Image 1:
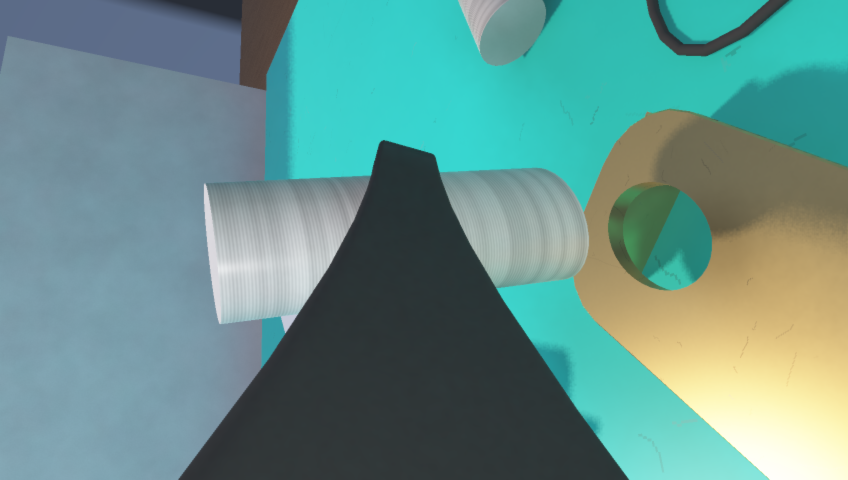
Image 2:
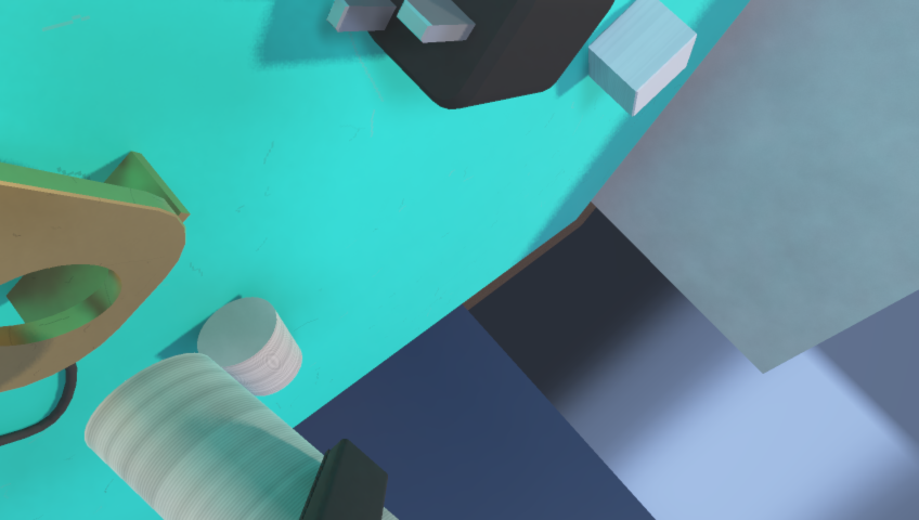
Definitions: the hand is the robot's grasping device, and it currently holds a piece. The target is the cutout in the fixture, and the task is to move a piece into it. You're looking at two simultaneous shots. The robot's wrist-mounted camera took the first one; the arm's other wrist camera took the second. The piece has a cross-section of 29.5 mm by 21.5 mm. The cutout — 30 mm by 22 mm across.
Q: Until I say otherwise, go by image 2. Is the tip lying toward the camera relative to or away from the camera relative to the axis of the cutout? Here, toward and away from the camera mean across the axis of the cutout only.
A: Away

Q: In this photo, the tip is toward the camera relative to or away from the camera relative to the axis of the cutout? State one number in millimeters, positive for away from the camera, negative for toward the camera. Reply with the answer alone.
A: +2.2
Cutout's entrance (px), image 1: (655, 234)
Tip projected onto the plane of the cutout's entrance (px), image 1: (636, 235)
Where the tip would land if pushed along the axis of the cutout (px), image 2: (78, 296)
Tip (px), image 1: (544, 222)

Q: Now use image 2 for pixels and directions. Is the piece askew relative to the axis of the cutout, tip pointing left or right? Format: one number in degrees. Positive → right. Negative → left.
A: -9

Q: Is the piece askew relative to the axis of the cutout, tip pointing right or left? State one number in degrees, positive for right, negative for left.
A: -9

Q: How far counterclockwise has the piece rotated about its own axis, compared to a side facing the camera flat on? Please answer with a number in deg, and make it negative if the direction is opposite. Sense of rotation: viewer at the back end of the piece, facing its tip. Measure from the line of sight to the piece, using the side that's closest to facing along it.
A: +33
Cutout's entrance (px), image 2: (49, 305)
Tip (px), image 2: (156, 401)

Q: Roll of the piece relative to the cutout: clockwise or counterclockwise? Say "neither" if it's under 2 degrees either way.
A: neither

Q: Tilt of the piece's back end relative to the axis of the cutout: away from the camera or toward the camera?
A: Toward
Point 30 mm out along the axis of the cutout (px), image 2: (141, 432)
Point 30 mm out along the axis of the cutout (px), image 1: (545, 218)
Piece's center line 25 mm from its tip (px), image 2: (254, 490)
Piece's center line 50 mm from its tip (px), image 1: (303, 243)
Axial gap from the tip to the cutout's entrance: 26.0 mm

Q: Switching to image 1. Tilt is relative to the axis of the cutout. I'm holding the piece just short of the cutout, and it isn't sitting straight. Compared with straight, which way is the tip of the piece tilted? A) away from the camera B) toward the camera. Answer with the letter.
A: B

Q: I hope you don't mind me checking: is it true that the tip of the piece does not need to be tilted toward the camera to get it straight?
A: Yes
